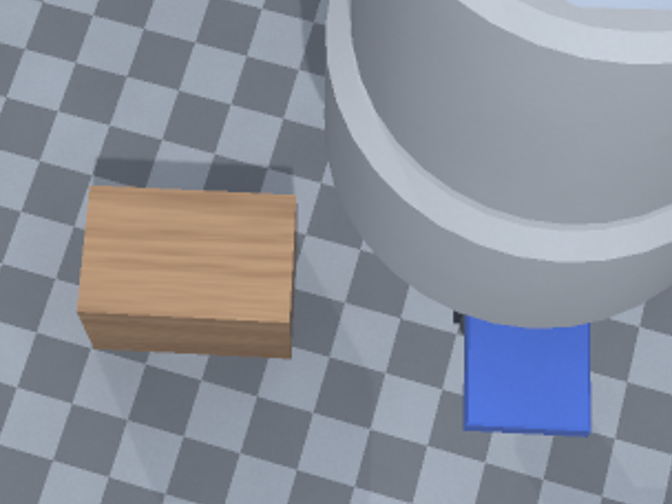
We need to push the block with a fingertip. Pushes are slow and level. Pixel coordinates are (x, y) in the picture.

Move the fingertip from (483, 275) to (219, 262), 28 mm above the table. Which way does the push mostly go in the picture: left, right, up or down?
left

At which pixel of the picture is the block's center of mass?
(192, 274)

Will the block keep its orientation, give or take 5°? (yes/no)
yes
